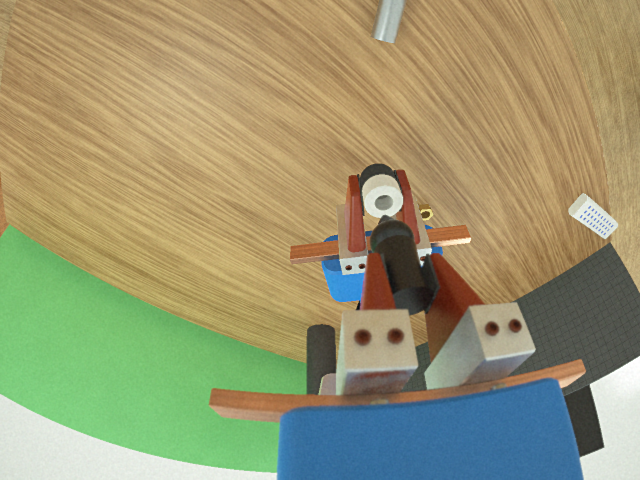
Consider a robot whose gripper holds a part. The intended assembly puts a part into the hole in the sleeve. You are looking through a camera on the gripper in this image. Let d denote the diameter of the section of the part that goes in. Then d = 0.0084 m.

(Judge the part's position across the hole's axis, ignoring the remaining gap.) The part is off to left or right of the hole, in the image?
Left

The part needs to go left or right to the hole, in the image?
Right

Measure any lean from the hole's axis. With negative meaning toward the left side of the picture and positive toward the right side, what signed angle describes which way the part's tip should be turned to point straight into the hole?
+3°

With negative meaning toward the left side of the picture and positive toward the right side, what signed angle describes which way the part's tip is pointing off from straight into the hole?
-3°

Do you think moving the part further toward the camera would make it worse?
No

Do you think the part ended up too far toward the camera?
No

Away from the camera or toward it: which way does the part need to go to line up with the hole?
toward
